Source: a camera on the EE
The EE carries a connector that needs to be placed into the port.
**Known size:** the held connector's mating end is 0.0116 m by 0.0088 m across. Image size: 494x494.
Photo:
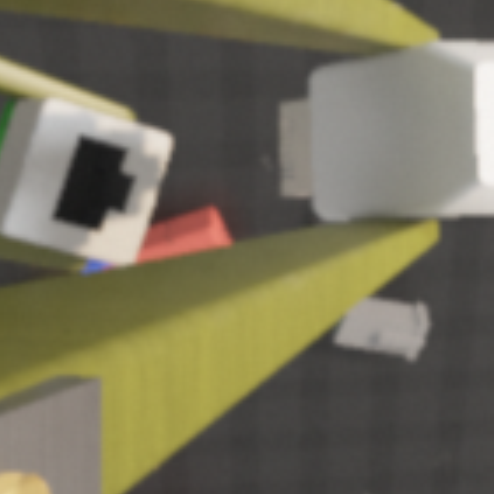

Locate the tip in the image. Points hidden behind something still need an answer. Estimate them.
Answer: (303, 150)
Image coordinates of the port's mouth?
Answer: (90, 183)
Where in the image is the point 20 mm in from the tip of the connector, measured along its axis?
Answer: (382, 140)
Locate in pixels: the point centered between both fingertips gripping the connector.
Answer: (405, 136)
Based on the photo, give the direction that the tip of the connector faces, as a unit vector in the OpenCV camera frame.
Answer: [-0.56, 0.09, 0.82]
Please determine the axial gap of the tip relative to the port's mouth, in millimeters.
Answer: 23.2
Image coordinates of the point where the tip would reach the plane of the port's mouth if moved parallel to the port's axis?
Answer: (236, 145)
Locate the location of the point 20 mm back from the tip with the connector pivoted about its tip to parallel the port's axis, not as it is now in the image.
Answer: (375, 154)
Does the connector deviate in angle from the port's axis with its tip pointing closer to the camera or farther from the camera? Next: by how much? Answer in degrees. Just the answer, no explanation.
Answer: 2.4° closer
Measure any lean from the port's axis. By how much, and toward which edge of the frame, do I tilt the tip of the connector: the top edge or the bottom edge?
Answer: 5.0° toward the top edge
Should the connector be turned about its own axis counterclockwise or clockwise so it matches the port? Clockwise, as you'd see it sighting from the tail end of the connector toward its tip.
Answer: Clockwise
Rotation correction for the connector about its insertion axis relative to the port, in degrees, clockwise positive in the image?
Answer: +17.5
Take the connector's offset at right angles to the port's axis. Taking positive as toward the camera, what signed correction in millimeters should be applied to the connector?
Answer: +20.0 mm
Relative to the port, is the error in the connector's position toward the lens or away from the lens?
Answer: Away from the lens
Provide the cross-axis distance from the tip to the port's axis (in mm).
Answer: 21.3
